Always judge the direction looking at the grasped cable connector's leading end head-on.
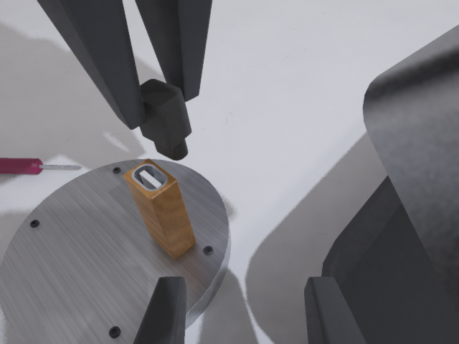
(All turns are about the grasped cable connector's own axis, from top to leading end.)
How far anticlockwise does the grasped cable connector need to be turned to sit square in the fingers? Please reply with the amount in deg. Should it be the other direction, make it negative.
+14
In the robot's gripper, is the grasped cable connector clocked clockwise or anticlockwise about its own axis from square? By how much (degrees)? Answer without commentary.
14° clockwise
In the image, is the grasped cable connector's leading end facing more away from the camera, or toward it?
Away
